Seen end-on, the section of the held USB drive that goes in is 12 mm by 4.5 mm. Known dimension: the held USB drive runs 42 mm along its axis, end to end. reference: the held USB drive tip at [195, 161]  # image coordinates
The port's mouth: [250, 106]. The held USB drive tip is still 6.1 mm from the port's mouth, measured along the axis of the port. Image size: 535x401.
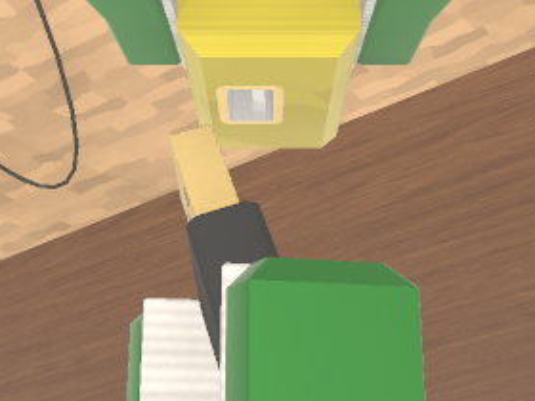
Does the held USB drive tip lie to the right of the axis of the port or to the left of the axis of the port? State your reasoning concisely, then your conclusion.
Tip at [195, 161], port at [250, 106]
Gap along the axis ≈ 6.1 mm
Pushed straight in, it lands at [196, 106]
Its miss has a component of 54.1 px to the left
Scale that way ≈ 9.14 px/mm
Offset = 54.1 / 9.14 = 5.9 mm
Answer: Left
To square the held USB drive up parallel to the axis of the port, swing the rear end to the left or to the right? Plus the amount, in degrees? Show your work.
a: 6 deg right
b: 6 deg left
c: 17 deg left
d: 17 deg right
Tip at [195, 161]
10 mm back along its center line: [221, 239]
If it were straight, that would be at [192, 256]
The difference has a component of 29.2 px to the right
At about 9.79 px/mm, that's 29.2 / 9.79 = 3.0 mm
Its rear end leans asin(3.0 / 10) = 17° that way, so its tip points to the left
Answer: c
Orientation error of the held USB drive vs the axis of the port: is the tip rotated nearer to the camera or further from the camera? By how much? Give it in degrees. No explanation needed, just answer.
Further, 23 deg
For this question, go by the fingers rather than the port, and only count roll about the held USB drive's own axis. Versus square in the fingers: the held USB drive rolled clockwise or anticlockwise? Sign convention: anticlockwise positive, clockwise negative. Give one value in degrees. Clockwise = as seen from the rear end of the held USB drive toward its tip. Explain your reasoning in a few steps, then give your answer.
Across its tip, its midline runs from [174, 167] to [215, 155]
Square in the fingers, that would run from [175, 163] to [214, 158]
So it's rolled about 16° anticlockwise
Answer: 16
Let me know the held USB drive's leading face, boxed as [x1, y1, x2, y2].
[168, 122, 219, 197]
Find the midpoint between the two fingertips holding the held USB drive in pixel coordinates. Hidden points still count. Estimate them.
[252, 286]
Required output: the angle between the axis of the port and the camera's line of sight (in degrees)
74 deg
